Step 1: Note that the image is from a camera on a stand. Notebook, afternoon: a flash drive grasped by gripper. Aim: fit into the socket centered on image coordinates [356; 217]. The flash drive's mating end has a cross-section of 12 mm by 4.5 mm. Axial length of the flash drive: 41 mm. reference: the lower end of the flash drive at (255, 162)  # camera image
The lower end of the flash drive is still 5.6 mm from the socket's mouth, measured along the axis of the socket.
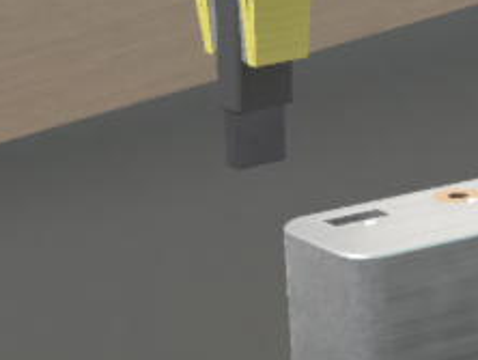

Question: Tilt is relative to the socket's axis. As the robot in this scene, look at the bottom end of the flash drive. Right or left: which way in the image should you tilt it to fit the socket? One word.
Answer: right
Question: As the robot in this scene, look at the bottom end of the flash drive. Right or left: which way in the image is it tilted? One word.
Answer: left
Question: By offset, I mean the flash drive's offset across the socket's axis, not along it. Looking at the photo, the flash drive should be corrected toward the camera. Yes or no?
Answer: Yes
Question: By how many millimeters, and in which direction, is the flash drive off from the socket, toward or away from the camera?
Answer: 23.9 mm away from the camera
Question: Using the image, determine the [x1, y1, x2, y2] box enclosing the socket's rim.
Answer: [321, 209, 391, 226]
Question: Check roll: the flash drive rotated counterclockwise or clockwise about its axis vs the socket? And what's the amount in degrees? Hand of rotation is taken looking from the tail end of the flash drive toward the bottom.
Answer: Counterclockwise, 7 degrees
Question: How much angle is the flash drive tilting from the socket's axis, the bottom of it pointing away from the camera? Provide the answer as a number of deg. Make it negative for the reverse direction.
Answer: 2
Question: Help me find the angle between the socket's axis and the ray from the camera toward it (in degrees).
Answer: 74 degrees
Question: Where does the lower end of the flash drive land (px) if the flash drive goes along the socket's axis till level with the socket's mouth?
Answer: (257, 189)
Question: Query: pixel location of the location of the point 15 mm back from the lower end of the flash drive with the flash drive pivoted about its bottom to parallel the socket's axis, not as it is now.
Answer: (251, 89)
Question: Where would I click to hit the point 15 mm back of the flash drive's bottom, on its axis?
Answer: (255, 90)
